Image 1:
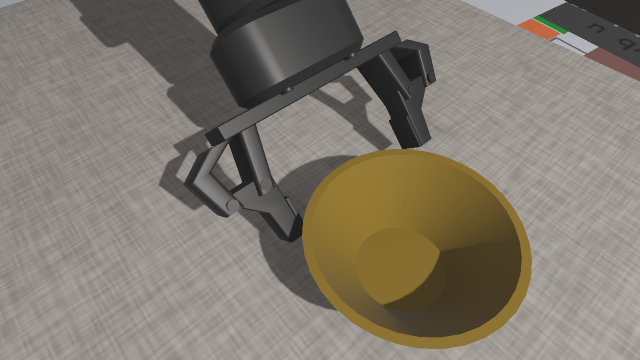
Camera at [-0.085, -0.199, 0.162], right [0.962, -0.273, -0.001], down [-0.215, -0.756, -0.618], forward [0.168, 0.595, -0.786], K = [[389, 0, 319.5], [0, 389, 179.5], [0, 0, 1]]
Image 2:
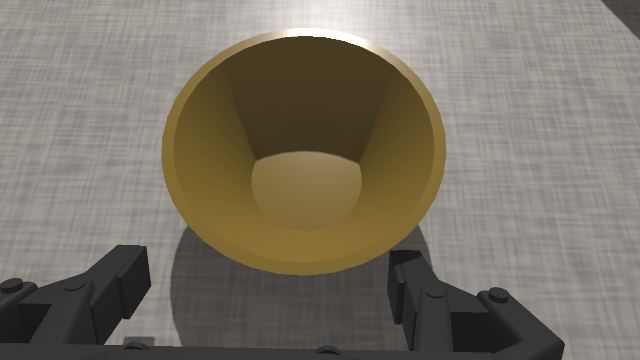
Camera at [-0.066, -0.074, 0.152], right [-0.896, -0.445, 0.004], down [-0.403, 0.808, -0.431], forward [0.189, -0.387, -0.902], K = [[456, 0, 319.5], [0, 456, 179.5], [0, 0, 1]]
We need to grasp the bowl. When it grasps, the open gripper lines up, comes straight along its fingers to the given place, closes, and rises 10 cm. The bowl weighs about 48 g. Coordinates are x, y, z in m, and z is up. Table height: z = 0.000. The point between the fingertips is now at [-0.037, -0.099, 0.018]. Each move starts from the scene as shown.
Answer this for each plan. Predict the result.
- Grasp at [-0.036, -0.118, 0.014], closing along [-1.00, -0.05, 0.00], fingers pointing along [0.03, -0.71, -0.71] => It slips out as the fingers close.
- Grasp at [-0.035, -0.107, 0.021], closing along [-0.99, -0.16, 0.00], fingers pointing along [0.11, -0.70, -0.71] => It slips out as the fingers close.
